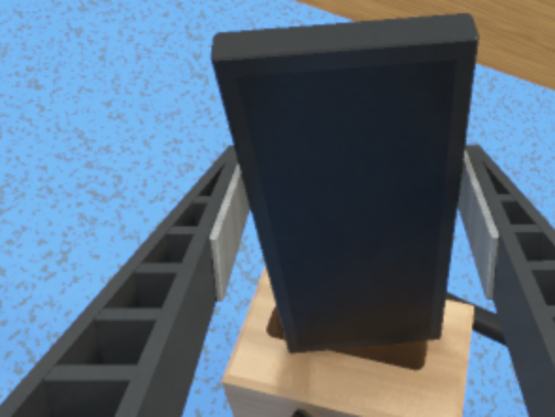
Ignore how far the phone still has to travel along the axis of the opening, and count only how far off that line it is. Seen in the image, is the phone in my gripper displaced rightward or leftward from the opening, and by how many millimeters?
Rightward, 6 mm
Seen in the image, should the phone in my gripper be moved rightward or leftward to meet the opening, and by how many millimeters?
Leftward, 6 mm
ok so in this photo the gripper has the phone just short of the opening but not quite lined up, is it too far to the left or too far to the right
too far to the right
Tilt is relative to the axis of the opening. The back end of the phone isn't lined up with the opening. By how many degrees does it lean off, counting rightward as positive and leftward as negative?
-2°
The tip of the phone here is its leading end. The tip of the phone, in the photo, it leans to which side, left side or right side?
right
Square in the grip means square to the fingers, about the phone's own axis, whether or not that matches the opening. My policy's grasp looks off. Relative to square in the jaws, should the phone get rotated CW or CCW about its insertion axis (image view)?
CW
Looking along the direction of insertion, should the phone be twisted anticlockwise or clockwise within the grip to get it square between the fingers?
clockwise
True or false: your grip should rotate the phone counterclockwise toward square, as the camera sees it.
False
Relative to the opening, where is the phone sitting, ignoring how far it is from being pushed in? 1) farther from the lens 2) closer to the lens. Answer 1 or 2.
2
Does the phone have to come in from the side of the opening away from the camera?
No
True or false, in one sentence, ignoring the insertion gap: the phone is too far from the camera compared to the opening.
False, it is not too far from the camera.
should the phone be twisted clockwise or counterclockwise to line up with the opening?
clockwise
